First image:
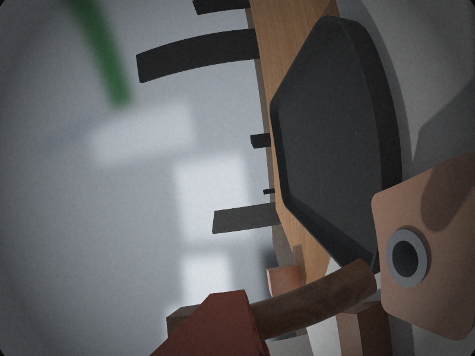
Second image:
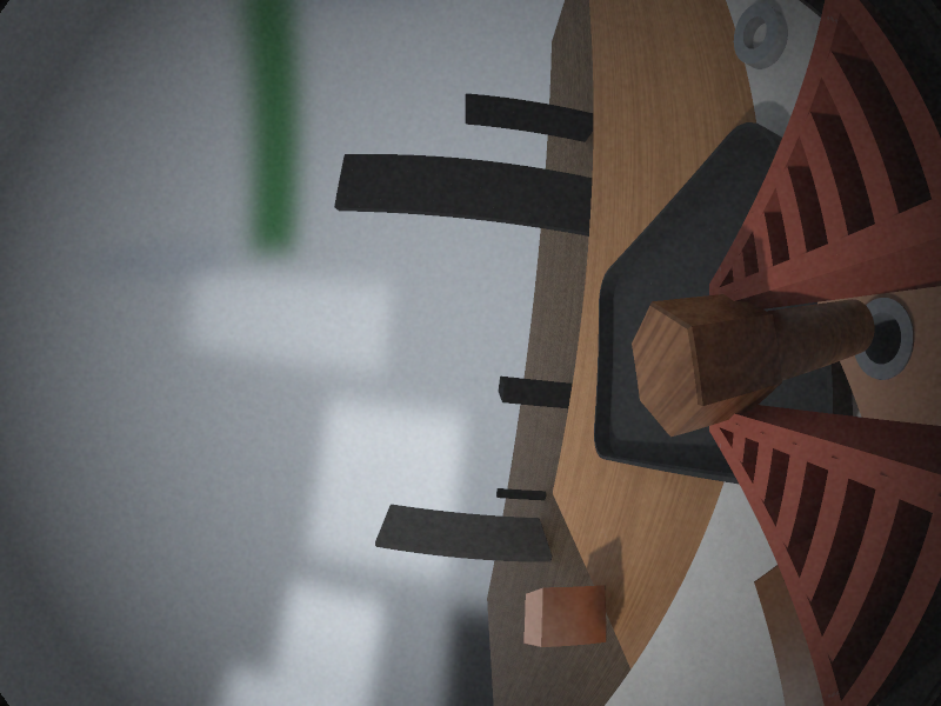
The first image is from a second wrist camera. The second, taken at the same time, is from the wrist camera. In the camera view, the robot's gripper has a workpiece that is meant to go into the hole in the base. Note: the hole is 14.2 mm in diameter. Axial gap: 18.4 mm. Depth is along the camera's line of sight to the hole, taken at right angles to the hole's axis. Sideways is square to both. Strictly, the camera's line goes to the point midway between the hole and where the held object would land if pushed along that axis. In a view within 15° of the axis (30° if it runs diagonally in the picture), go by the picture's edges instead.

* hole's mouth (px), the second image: (881, 338)
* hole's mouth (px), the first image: (404, 259)
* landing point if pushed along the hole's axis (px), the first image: (403, 257)
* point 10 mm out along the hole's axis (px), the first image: (385, 269)
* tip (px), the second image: (853, 326)
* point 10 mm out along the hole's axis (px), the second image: (868, 332)
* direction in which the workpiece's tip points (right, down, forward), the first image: [0.92, -0.38, -0.08]
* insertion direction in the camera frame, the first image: [0.99, -0.15, -0.02]

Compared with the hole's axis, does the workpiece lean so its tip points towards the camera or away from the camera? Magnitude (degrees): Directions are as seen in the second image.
away, 5°
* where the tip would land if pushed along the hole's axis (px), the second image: (879, 336)
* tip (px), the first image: (366, 276)

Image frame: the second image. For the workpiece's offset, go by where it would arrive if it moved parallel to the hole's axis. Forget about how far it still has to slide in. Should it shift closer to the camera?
Yes

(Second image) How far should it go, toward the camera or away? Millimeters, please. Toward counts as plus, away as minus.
+0.9 mm
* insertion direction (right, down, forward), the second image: [0.99, 0.11, 0.01]
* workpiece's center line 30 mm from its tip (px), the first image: (278, 316)
